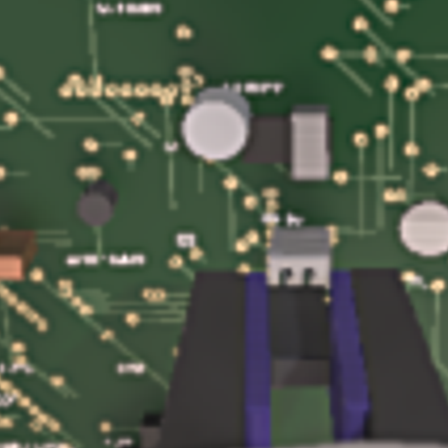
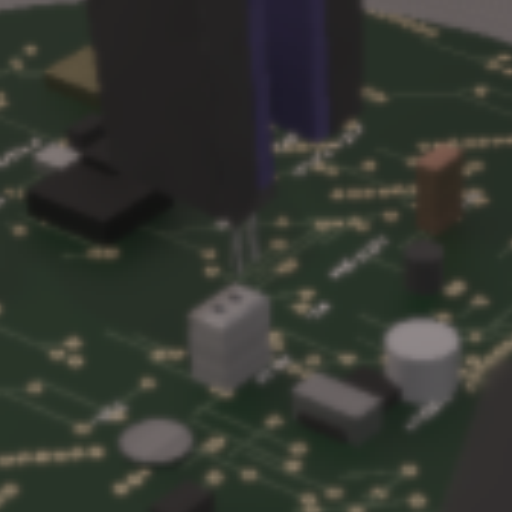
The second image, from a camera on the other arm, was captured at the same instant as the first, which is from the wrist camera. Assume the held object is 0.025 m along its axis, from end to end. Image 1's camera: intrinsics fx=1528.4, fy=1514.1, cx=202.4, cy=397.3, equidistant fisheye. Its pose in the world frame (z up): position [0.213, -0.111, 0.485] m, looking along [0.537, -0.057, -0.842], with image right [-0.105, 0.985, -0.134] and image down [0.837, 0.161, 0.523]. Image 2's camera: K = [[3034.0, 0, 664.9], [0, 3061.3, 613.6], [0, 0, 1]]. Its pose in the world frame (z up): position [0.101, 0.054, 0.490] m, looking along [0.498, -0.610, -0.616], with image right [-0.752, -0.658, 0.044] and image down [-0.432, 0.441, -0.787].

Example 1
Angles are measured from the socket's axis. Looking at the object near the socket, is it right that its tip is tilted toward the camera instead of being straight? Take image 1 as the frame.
No

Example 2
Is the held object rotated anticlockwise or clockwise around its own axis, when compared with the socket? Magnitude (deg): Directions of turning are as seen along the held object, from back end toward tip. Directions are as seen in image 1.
Hard to tell from this view: somewhere between 11° clockwise and 25° anticlockwise. A closer look or another angle would help.

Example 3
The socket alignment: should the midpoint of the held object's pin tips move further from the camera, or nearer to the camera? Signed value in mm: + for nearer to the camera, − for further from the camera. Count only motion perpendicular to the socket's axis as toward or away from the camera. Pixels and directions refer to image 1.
-2.5

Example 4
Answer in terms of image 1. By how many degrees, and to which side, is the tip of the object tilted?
5° to the left

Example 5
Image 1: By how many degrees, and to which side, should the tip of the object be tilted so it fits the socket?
5° to the right
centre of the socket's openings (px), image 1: (297, 273)
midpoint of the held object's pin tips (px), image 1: (294, 274)
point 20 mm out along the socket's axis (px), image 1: (282, 359)
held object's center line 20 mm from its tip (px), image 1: (299, 351)
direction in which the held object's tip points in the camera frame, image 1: [0.03, -0.46, 0.89]
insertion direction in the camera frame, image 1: [0.13, -0.52, 0.84]
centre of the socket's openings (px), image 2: (228, 302)
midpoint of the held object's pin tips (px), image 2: (245, 264)
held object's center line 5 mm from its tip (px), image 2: (243, 223)
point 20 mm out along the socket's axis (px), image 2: (219, 120)
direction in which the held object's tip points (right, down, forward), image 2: [-0.05, 0.70, 0.71]
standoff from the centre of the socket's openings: 5.3 mm
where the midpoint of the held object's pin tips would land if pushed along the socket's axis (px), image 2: (248, 311)
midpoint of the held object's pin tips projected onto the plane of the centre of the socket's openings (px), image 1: (298, 254)
